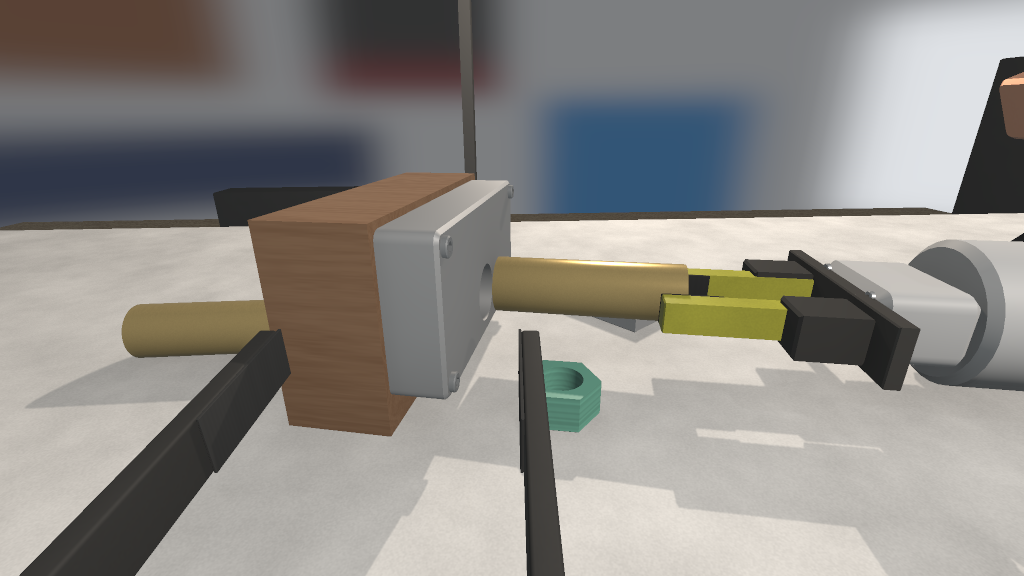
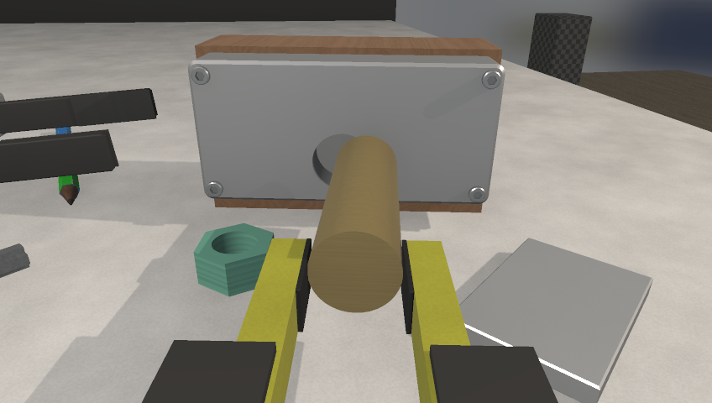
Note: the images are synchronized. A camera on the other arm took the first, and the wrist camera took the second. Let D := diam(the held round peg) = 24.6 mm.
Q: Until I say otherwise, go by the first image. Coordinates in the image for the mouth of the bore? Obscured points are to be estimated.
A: (486, 291)

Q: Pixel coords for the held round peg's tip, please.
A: (498, 283)

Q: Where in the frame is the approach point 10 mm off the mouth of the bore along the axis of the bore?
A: (508, 293)

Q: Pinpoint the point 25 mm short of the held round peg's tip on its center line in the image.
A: (553, 286)

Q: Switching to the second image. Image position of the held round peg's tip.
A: (366, 164)

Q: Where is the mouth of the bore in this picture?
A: (342, 163)

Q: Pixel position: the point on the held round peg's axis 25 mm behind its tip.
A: (363, 189)

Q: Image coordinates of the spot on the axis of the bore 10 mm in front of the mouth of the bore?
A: (340, 171)

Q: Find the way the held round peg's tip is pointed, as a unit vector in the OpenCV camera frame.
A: [0.06, -0.42, 0.91]

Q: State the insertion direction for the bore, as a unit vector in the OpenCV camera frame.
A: [0.03, -0.42, 0.91]

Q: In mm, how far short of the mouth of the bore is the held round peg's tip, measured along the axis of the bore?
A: 3.5 mm

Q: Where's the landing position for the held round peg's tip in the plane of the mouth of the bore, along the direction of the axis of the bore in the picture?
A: (366, 161)

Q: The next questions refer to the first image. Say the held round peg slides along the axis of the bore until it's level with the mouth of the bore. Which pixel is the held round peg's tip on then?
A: (491, 283)

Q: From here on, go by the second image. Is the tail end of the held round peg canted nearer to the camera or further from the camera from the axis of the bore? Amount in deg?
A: 0°

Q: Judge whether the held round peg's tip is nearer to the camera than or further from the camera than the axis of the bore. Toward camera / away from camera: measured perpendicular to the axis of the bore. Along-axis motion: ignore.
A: Nearer

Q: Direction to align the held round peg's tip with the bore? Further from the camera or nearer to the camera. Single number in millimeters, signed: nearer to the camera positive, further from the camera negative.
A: -1.5

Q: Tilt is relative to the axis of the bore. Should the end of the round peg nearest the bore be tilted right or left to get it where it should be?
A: left

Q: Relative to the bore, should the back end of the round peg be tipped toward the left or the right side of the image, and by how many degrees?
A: Toward the right side, 2 degrees
